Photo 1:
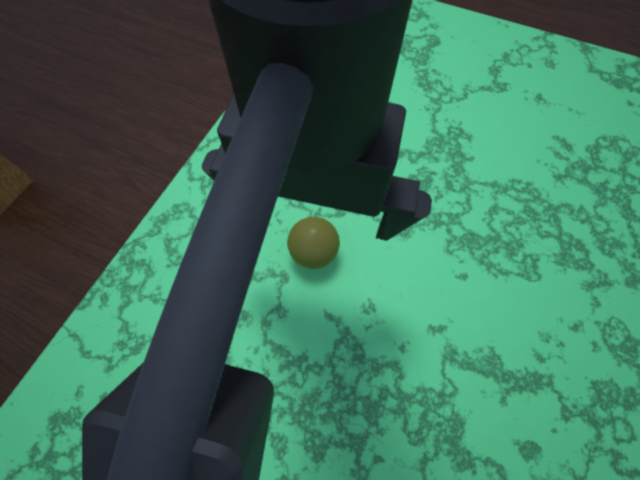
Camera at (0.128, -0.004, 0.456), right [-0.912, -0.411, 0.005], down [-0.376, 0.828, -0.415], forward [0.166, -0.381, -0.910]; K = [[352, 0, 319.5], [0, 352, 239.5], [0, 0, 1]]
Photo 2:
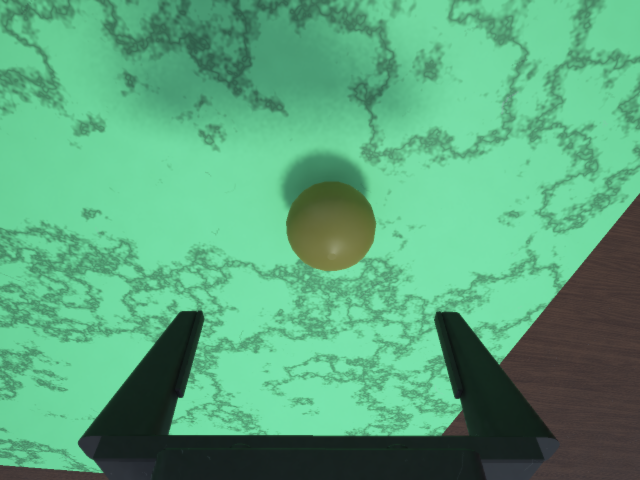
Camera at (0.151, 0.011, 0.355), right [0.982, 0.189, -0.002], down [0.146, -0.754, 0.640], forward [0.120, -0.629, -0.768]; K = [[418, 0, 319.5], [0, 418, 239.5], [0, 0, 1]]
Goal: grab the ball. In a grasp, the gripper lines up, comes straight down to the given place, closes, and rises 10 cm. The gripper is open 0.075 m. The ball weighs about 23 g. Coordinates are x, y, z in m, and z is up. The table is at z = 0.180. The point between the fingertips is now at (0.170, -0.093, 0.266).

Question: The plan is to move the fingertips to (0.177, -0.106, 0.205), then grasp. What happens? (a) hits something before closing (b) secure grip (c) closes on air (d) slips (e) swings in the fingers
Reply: b

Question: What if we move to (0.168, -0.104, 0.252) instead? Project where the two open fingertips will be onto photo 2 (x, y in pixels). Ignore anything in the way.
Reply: (204, 301) and (409, 302)

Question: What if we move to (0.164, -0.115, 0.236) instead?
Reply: (203, 291) and (385, 291)

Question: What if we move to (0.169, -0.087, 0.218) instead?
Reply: (225, 211) and (411, 211)

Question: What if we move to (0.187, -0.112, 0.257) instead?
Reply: (252, 332) and (452, 333)

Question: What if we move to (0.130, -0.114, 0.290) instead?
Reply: (49, 403) and (298, 404)

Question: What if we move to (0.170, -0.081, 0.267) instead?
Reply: (204, 288) and (449, 289)

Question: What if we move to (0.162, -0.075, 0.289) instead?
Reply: (151, 334) and (445, 335)

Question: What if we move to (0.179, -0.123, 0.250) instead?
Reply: (232, 332) and (418, 332)
